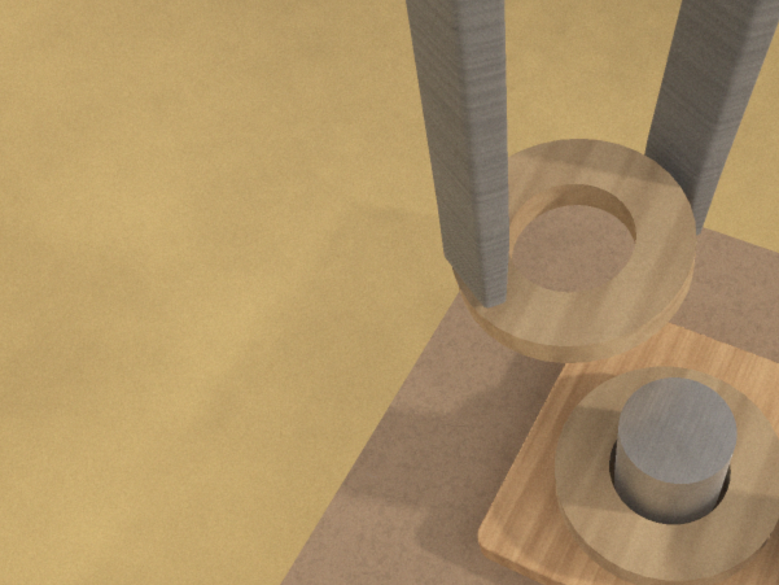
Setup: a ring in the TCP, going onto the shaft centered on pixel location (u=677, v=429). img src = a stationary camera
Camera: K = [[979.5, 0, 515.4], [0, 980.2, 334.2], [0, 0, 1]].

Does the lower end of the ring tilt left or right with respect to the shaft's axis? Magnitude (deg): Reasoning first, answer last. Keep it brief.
Lower end at (573, 256)
10 mm back along its center line: (570, 231)
If it were straight, that would be at (573, 229)
The difference has a component of 2.6 px left
At about 4.7 px/mm, that's 2.6 / 4.7 = 0.6 mm
Its top leans asin(0.6 / 10) = 3° that way, so its lower end points right
So: Right, 3°

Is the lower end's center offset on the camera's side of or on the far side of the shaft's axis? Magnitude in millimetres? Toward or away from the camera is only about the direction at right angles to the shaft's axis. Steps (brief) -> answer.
Lower end at (573, 256), shaft at (677, 429)
Gap along the axis ≈ 12.0 mm
Pushed straight on, it lands at (573, 286)
Its miss has a component of 132.6 px away from the camera
Scale that way ≈ 3.91 px/mm
Offset = 132.6 / 3.91 = 33.9 mm
So: Far side, 33.9 mm

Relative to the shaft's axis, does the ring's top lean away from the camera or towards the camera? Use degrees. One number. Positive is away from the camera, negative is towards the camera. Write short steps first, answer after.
If it were straight, the ring would be seen about 35° from end-on
It's seen about 32° from end-on
Its top leans 35 - 32 = 3° towards the camera, so its lower end points away from the camera
So: -3
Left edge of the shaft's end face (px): (618, 423)
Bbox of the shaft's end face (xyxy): [618, 377, 736, 483]
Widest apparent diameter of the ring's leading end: 238 px
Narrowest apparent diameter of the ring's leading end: 201 px
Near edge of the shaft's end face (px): (674, 483)
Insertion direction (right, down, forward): [0.05, 0.51, 0.86]
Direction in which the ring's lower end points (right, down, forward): [0.11, 0.46, 0.88]
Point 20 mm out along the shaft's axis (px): (686, 384)
